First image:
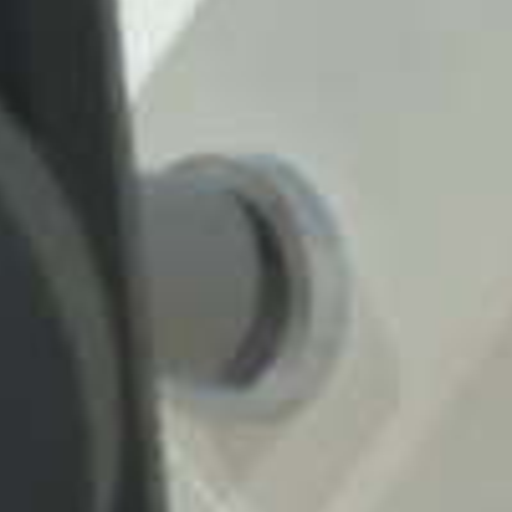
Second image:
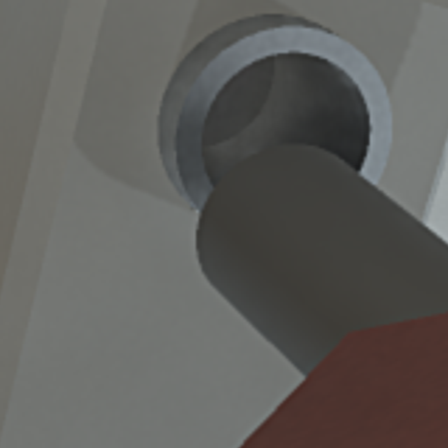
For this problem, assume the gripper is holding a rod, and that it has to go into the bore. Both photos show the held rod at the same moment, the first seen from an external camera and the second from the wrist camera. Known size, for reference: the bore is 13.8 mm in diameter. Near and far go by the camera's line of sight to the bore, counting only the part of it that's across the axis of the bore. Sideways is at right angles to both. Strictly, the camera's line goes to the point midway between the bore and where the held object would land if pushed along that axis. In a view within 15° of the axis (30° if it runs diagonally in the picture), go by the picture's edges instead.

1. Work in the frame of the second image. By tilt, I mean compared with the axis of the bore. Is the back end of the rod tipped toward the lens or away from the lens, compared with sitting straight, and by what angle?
Away from the lens, 4°
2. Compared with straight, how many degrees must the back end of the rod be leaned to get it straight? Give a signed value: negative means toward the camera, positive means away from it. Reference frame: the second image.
-4°
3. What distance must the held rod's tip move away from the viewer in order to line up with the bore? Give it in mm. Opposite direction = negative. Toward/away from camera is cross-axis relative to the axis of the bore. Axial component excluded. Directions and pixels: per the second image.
0.6
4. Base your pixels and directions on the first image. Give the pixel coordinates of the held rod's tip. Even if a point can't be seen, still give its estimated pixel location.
(198, 276)
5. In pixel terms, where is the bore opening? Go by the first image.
(214, 290)
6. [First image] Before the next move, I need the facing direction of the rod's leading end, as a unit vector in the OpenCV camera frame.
[0.64, -0.01, 0.77]
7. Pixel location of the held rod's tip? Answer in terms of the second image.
(276, 221)
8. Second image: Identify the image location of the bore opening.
(288, 139)
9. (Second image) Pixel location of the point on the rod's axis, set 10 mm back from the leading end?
(342, 279)
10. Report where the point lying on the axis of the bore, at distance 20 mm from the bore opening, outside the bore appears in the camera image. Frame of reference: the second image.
(415, 232)
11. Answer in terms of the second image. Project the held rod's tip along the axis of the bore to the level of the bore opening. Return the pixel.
(237, 190)
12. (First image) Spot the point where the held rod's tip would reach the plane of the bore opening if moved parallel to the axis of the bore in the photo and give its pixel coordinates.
(273, 271)
